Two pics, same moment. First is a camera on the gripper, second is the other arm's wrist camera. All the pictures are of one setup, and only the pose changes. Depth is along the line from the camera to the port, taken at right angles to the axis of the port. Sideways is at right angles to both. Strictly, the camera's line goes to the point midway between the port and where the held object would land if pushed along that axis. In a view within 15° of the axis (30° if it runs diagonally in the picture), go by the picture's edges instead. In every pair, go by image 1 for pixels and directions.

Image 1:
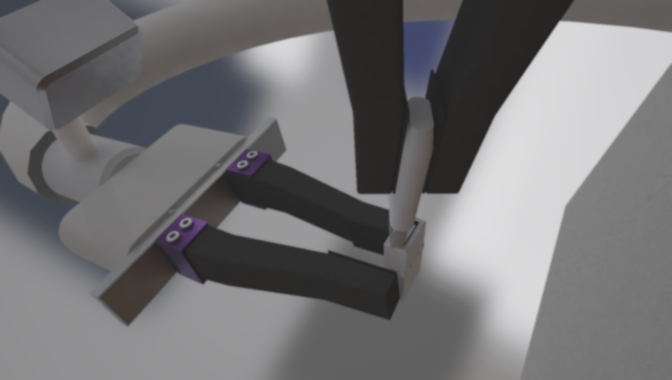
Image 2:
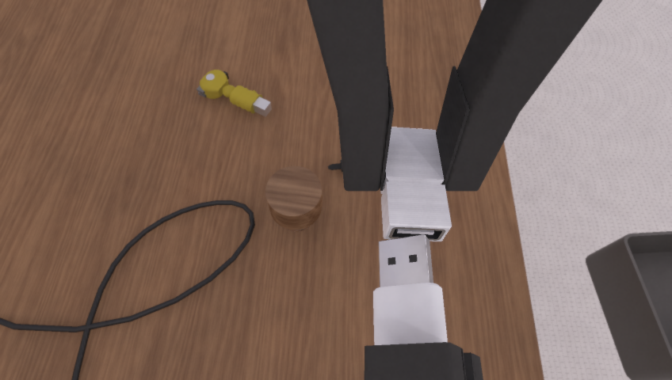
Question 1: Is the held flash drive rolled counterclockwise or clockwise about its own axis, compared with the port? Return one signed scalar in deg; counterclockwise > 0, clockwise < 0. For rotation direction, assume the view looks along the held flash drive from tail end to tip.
30
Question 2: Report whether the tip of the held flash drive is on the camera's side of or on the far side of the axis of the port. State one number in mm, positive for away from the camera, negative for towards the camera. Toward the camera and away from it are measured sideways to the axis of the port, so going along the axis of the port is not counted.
-3
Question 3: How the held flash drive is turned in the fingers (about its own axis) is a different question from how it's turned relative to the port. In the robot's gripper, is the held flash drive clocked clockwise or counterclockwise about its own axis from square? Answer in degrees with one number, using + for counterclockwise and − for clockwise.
-3
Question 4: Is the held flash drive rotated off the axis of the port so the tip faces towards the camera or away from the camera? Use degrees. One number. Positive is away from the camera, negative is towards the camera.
2
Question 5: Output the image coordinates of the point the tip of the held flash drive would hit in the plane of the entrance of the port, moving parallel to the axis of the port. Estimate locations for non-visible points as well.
(395, 238)
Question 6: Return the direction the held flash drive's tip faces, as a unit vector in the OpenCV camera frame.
[0.00, 0.65, 0.76]

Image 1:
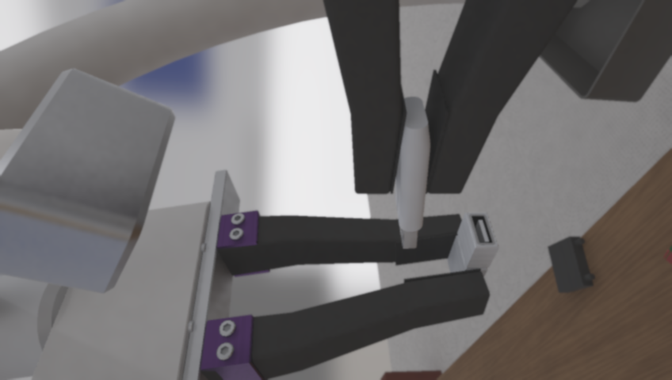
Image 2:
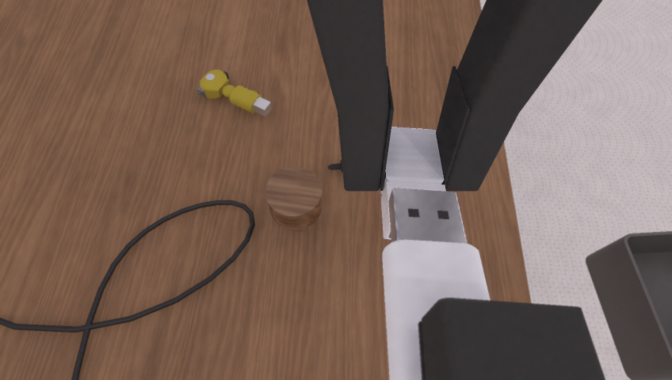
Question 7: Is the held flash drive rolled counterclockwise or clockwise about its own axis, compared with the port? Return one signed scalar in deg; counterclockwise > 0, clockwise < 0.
0
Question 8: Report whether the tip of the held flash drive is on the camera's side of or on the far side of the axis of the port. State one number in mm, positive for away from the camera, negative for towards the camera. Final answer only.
-18
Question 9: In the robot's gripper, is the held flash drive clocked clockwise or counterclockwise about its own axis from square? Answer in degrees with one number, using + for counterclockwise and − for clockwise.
0
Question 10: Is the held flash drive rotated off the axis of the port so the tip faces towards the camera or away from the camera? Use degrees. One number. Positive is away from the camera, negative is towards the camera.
4
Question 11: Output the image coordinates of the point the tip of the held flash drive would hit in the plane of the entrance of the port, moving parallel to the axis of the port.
(404, 245)
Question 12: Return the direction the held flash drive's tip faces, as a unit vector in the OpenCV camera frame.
[0.10, 0.66, 0.75]

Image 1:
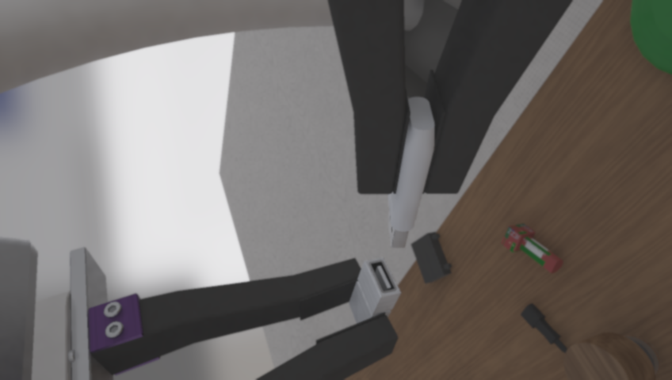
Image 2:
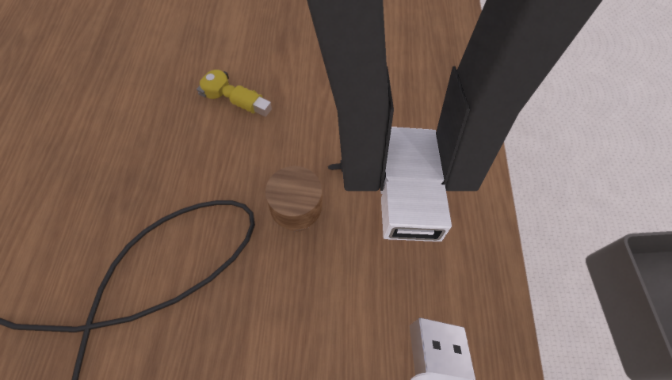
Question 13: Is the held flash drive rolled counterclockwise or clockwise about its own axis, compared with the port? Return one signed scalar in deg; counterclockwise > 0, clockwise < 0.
-19
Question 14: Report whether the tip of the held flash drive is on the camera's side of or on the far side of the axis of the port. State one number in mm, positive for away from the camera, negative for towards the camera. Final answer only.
1
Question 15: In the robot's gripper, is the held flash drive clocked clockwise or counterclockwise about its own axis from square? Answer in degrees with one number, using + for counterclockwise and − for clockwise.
0
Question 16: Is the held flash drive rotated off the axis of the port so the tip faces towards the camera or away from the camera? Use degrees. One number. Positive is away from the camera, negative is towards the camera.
8
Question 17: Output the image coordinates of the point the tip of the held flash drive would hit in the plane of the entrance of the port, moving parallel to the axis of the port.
(379, 271)
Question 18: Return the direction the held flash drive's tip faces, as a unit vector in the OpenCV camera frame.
[0.00, 0.65, 0.76]

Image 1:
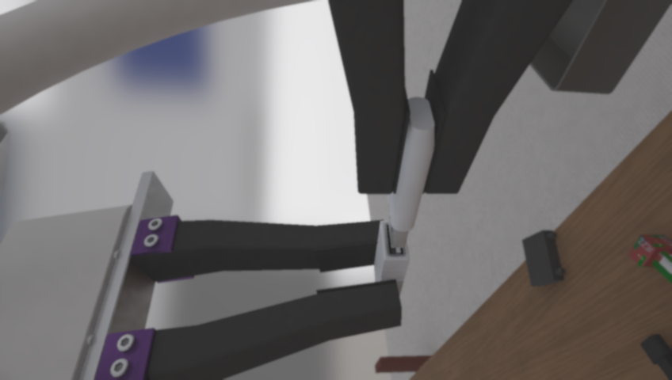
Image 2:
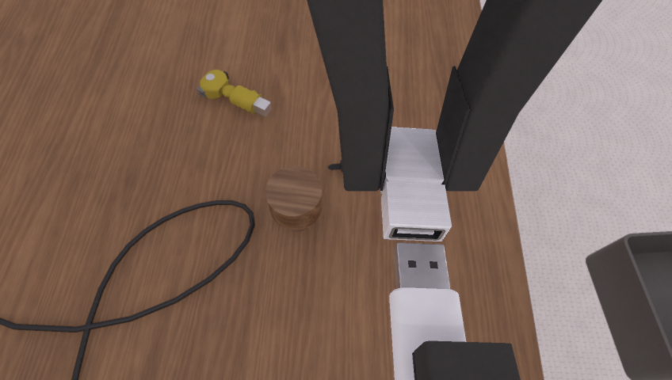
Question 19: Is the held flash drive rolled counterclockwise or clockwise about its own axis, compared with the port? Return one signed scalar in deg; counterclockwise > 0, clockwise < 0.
0
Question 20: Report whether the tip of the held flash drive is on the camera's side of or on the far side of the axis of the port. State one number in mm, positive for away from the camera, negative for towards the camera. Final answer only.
0
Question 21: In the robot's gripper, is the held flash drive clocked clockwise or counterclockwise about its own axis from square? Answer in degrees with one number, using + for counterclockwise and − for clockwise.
0
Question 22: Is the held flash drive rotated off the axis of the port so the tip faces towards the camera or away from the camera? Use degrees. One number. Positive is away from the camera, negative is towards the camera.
0
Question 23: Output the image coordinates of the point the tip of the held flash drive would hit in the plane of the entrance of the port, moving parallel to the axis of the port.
(394, 239)
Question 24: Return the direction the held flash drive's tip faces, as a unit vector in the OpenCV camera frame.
[0.00, 0.65, 0.76]
